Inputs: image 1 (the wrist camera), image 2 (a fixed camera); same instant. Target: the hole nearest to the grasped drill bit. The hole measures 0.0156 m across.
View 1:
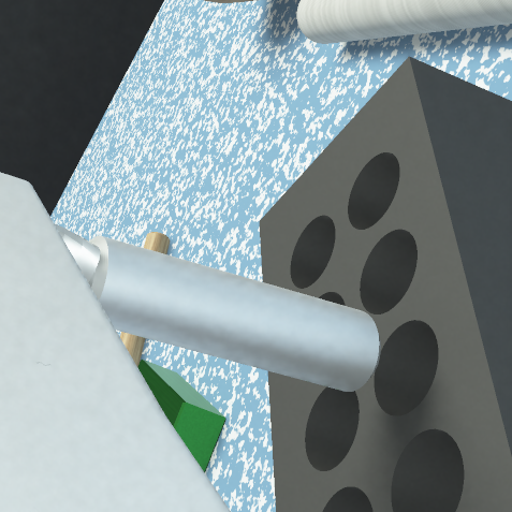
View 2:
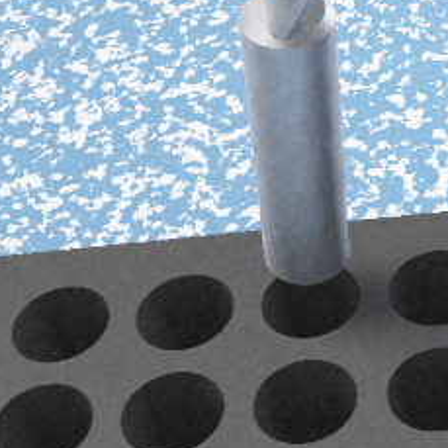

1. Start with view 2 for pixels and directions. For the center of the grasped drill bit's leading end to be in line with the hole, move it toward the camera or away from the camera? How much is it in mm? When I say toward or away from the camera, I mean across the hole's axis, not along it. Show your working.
View 2: leading end at (307, 259), hole at (310, 299)
View 1: leading end at (359, 352), hole at (404, 367)
Let g be the gap along the axis, d the offset away from view 2's camera, and s the offset to the right in view 2
s ≈ 1.2 mm
In view 2 it looks 6.0 mm out along the axis: 0.68 g + 0.73 d = 6.0
In view 1 it looks 6.7 mm out along the axis: 0.84 g - 0.28 d - 0.46 s = 6.7
Solving: g = 8.7 mm, d = 0.1 mm
So: 0.1 mm toward
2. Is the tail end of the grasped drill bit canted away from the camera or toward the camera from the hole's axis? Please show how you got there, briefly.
If it were straight, the grasped drill bit would be seen about 45° from end-on
It's seen about 43° from end-on
Its tail end leans 45 - 43 = 2° toward the camera, so its leading end points away from the camera
So: toward
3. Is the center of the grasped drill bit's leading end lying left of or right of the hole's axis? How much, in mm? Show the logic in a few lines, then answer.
Leading end at (307, 259), hole at (310, 299)
Gap along the axis ≈ 8.6 mm
Pushed straight in, it lands at (318, 296)
Its miss has a component of 7.7 px right
Scale that way ≈ 6.52 px/mm
Offset = 7.7 / 6.52 = 1.2 mm
So: 1.2 mm right
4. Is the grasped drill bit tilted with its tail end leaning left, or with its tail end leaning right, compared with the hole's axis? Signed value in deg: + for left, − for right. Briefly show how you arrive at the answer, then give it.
Leading end at (307, 259)
30 mm back along its center line: (294, 109)
If it were straight, that would be at (265, 110)
The difference has a component of 28.3 px right
At about 7.34 px/mm, that's 28.3 / 7.34 = 3.9 mm
Its tail end leans asin(3.9 / 30) = 7° that way, so its leading end points left
So: -7
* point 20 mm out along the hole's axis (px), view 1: (292, 322)
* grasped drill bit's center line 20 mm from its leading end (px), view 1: (245, 320)
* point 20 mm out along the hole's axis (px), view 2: (284, 208)
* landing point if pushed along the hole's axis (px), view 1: (407, 372)
